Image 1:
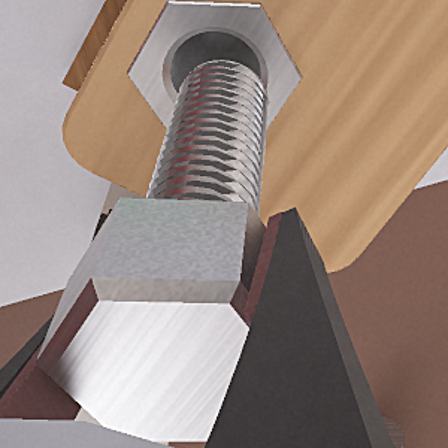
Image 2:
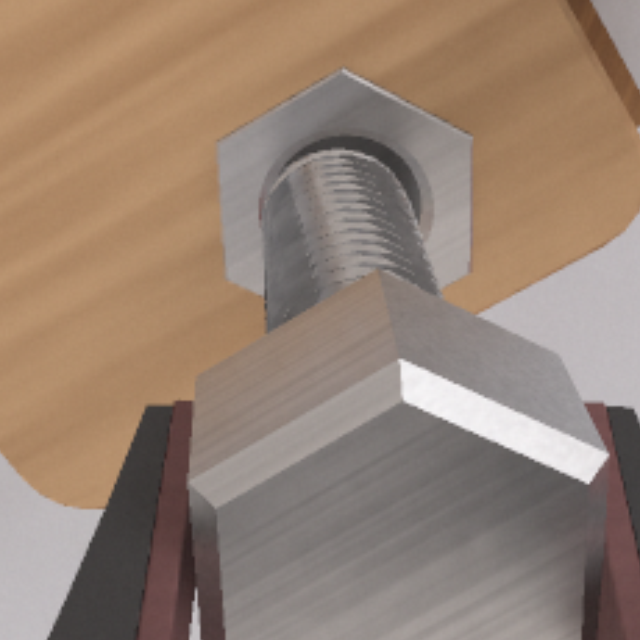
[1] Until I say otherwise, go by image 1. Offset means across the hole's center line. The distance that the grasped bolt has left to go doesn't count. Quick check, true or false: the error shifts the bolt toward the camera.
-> False
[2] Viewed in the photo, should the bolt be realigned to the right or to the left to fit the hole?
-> Left
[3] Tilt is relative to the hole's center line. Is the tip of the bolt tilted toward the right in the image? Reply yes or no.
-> yes
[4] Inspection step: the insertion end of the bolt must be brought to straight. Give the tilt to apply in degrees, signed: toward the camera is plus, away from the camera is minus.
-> -4°
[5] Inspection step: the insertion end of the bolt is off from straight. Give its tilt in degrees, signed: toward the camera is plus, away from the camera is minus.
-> 4°
